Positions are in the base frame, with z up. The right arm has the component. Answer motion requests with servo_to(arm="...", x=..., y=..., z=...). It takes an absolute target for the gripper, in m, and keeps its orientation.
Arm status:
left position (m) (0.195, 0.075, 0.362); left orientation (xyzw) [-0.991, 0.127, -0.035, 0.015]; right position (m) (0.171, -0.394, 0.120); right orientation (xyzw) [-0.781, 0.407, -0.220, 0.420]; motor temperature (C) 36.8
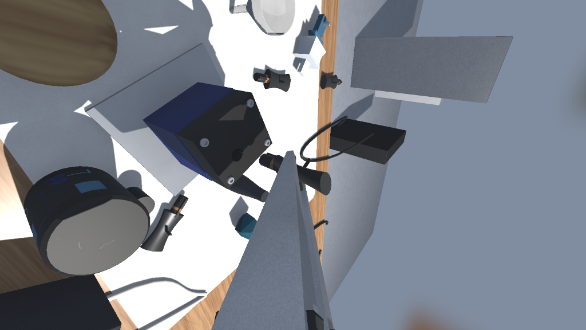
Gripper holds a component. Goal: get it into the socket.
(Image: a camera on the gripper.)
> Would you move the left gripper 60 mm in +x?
servo_to(arm="left", x=0.255, y=0.075, z=0.362)
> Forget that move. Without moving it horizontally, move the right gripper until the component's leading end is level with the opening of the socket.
servo_to(arm="right", x=0.171, y=-0.394, z=0.104)
